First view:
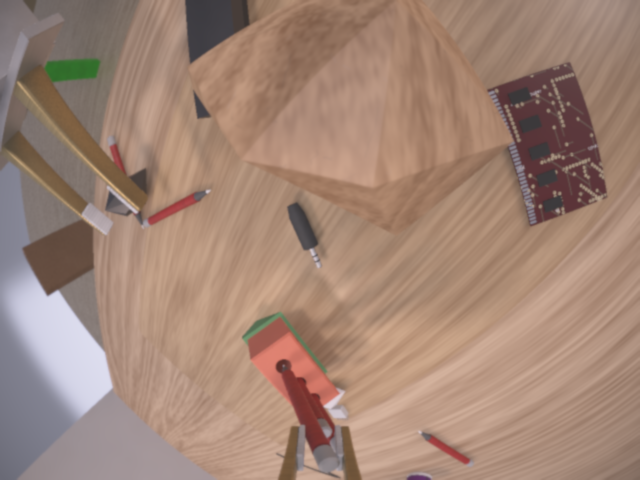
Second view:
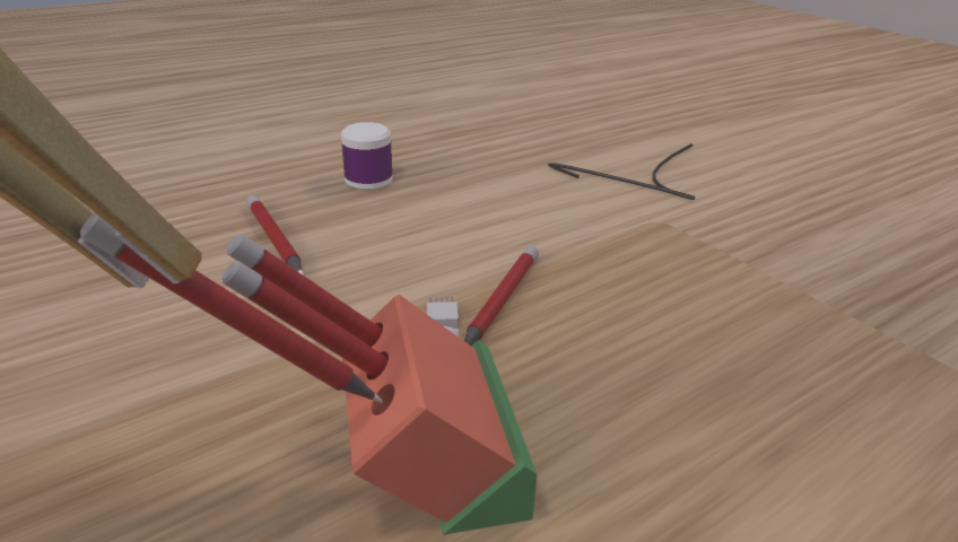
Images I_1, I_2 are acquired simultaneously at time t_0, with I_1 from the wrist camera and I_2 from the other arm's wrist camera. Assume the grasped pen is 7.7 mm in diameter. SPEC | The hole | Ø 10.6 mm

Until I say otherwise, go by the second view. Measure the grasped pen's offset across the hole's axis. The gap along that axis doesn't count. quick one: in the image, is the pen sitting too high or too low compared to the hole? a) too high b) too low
b
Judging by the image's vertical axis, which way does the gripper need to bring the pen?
Up
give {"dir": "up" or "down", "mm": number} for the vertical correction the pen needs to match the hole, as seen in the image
{"dir": "up", "mm": 1}
